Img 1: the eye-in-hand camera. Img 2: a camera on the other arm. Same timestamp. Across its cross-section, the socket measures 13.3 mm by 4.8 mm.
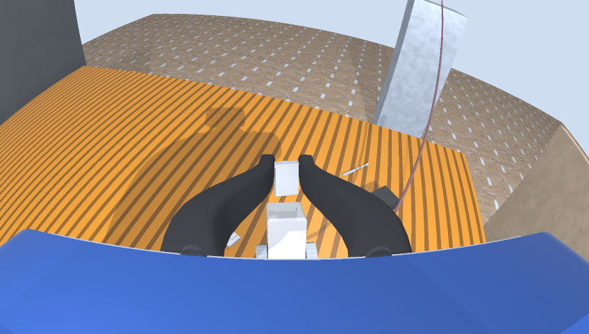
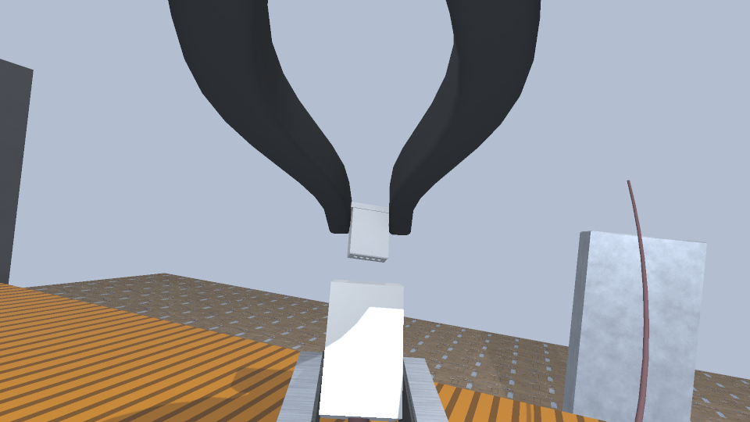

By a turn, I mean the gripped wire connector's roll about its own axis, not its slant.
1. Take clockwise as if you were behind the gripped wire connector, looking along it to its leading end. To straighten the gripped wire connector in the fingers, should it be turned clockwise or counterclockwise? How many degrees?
16 degrees clockwise
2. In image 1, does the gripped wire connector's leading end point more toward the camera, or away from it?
away
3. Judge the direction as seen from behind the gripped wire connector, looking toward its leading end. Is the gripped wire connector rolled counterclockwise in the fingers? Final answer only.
yes
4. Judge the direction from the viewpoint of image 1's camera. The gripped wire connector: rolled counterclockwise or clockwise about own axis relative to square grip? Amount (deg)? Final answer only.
16 degrees counterclockwise
